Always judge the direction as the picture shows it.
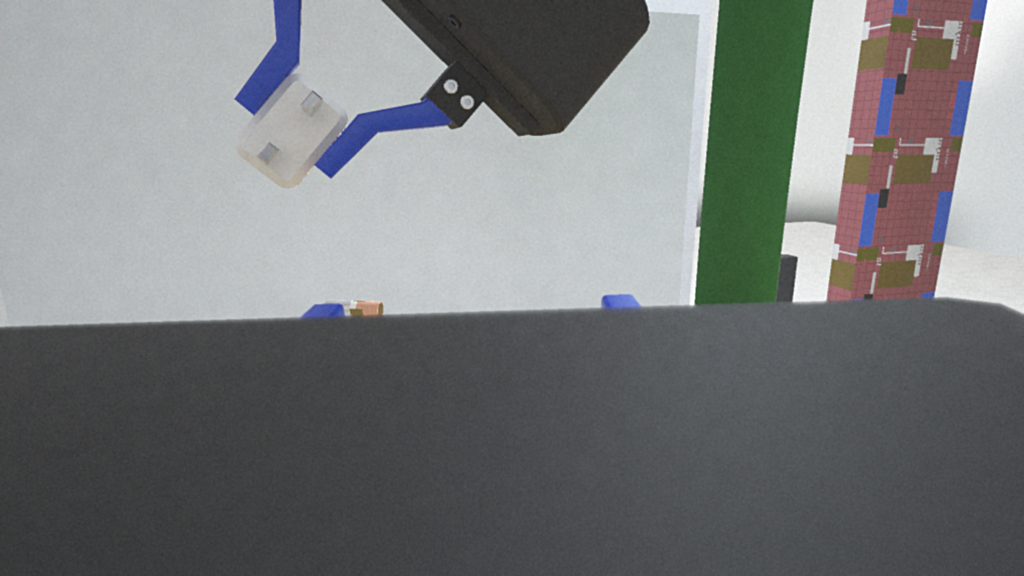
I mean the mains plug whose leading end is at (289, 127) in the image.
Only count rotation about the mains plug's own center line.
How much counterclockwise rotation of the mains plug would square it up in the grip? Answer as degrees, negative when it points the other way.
-1
